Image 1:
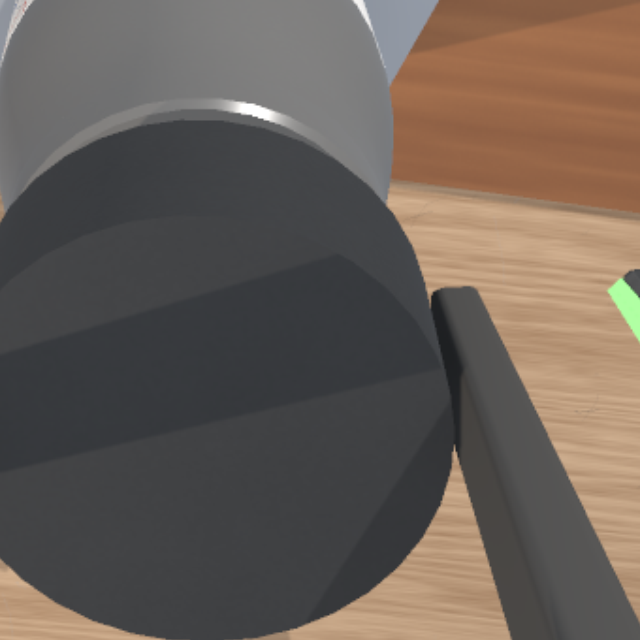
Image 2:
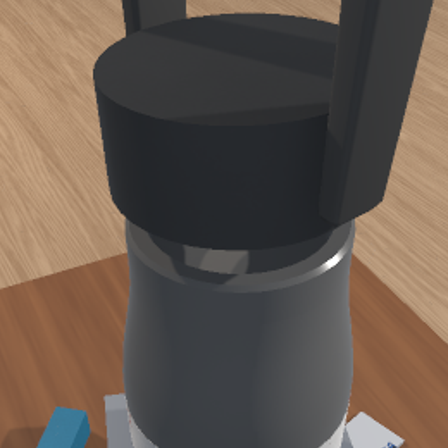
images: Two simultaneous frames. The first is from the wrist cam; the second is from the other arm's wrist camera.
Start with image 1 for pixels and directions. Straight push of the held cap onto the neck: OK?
Yes. It's lined up and straight, so guide it straight on.
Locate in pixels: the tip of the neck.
(197, 284)
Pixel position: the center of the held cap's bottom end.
(198, 324)
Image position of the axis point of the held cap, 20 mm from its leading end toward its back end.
(196, 428)
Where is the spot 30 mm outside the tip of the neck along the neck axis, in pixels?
(202, 435)
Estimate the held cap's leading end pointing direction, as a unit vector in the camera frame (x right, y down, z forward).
[0.07, -0.39, 0.92]
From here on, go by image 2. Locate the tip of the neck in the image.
(239, 215)
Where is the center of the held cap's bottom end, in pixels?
(239, 177)
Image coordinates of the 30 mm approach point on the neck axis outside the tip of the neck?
(241, 69)
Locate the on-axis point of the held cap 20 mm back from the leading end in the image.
(239, 74)
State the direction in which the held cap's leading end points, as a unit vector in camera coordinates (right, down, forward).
[0.04, 0.72, 0.69]
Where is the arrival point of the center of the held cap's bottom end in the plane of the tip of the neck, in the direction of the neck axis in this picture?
(239, 215)
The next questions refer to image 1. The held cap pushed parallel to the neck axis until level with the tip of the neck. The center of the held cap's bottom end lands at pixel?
(197, 285)
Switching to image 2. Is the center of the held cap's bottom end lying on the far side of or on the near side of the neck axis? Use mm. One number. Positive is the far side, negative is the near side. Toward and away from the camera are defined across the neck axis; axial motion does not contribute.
0
